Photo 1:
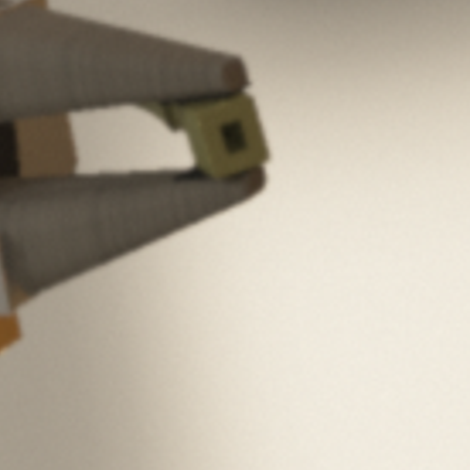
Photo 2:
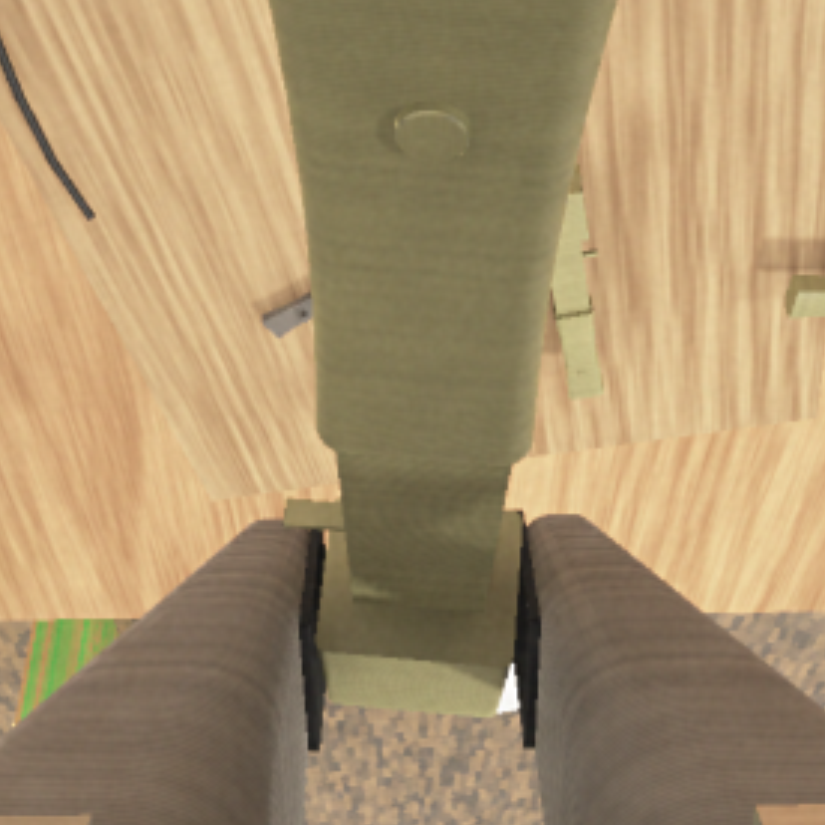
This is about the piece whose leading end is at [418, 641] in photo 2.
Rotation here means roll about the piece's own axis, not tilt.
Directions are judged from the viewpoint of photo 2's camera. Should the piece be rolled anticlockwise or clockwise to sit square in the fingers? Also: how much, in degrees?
Anticlockwise, 6°
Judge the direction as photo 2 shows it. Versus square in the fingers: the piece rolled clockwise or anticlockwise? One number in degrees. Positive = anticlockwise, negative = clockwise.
-6
